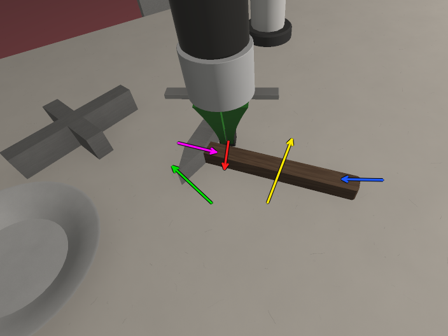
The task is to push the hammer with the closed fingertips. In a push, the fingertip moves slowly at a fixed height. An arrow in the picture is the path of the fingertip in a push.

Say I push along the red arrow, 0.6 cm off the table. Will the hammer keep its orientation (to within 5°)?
No.
